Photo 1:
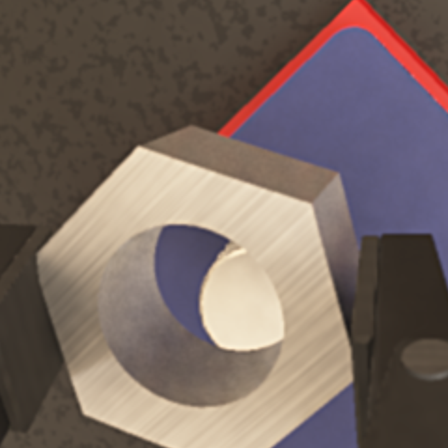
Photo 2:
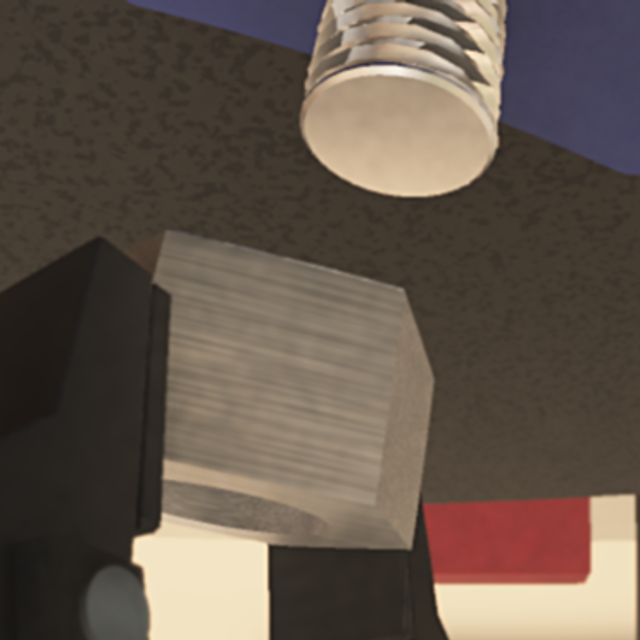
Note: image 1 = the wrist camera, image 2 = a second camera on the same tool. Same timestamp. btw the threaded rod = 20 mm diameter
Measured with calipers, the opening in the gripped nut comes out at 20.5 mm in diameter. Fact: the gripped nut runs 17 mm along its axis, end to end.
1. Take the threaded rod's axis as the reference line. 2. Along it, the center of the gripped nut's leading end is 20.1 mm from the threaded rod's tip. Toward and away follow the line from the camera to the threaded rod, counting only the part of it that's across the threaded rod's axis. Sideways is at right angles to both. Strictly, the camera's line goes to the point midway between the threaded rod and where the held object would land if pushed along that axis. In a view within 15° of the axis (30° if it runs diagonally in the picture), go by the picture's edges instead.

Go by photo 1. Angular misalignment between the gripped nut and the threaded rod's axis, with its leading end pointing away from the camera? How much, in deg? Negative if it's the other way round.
-2
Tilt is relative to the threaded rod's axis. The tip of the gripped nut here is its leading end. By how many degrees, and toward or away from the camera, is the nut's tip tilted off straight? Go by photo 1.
2 degrees, toward the camera.
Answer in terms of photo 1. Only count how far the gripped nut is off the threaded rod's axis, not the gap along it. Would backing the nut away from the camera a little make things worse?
No
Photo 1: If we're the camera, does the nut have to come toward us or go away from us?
away from us
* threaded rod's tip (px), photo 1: (261, 310)
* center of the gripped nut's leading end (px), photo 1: (232, 272)
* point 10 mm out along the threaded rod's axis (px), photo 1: (249, 334)
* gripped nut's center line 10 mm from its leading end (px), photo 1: (207, 297)
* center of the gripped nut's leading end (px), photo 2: (249, 329)
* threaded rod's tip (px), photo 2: (396, 140)
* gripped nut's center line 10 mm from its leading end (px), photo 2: (228, 432)
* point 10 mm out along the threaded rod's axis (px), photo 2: (382, 223)
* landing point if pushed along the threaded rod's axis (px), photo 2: (291, 160)
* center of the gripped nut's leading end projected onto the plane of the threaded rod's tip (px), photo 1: (261, 231)
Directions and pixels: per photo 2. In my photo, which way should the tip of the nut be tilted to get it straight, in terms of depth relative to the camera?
Away from the camera
